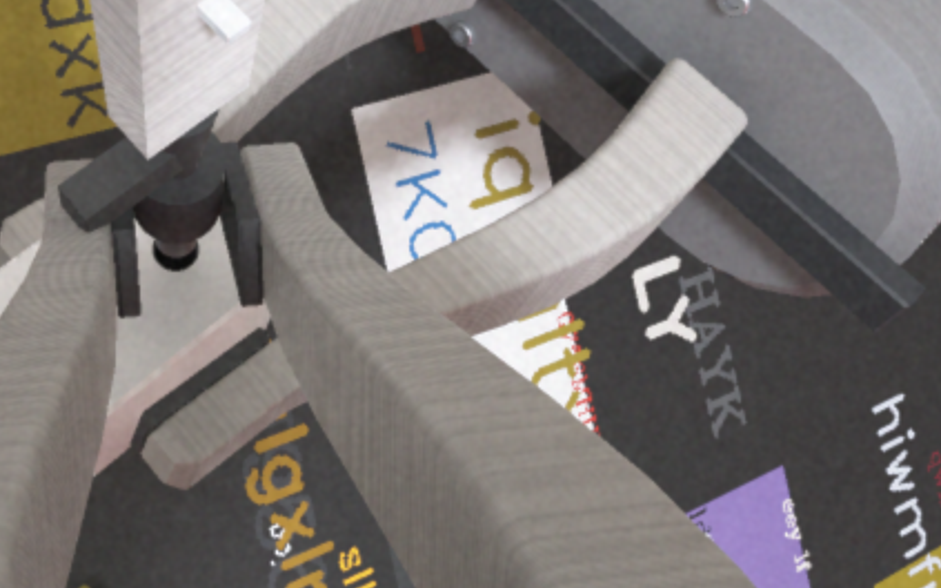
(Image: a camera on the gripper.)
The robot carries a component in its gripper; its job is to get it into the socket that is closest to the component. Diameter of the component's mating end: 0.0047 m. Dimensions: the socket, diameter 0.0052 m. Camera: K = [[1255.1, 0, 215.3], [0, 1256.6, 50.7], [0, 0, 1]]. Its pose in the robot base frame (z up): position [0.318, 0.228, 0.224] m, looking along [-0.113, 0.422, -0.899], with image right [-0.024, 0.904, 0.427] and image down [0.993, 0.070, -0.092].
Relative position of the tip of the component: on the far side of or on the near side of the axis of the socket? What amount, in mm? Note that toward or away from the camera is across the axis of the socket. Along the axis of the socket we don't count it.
0.1 mm to the near side
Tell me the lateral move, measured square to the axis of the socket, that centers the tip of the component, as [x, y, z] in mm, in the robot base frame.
[-0.1, 0.0, -0.1]
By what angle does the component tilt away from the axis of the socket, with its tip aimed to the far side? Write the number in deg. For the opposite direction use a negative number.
0
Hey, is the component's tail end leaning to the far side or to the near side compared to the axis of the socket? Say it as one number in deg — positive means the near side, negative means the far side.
0
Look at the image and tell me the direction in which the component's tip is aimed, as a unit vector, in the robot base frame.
[0.42, 0.36, -0.83]
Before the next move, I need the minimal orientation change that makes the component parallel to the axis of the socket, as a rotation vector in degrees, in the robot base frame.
[0, 0, 0]
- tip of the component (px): (176, 238)
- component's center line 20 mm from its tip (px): (177, 158)
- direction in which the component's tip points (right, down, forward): [-0.04, 0.52, 0.86]
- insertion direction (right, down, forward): [-0.03, 0.52, 0.86]
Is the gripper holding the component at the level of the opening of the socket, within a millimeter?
no
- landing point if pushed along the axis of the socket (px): (175, 250)
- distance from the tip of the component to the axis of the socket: 0.1 mm
